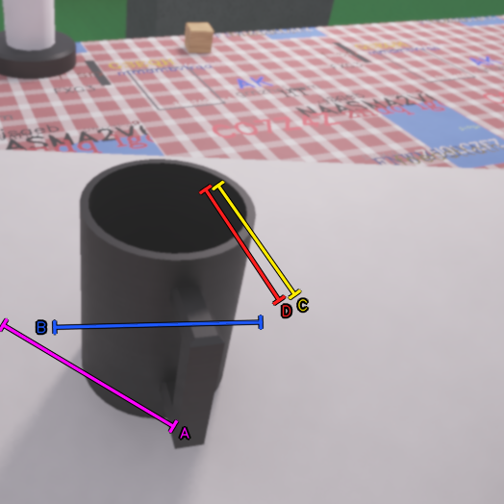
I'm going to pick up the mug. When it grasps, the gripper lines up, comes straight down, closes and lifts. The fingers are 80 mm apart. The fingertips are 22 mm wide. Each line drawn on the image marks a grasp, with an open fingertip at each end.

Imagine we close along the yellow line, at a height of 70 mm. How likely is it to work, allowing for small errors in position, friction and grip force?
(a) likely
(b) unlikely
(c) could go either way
b
